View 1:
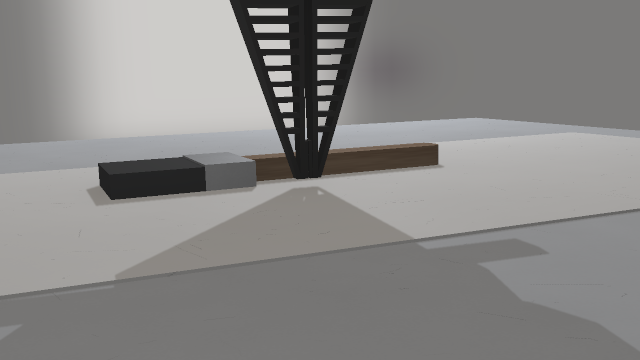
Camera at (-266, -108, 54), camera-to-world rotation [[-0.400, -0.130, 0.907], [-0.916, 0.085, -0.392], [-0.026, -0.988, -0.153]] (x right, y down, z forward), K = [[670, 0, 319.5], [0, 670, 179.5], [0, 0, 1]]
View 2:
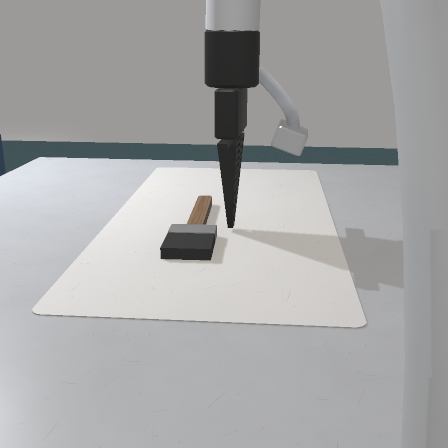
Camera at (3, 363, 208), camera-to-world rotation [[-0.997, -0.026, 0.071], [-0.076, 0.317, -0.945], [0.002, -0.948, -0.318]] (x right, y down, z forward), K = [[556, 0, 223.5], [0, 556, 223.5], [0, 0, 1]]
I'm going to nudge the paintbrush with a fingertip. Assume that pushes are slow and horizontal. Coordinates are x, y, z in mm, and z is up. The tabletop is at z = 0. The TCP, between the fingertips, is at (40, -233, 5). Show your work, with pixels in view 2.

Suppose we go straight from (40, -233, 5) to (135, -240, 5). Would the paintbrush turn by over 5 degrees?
Center of mass: (194, 229)
Path: (231, 226) to (149, 222)
Looking along the push, its line passes 21 mm right of the center of mass.
Pushing on the right turns it counterclockwise.
Answer: Yes.
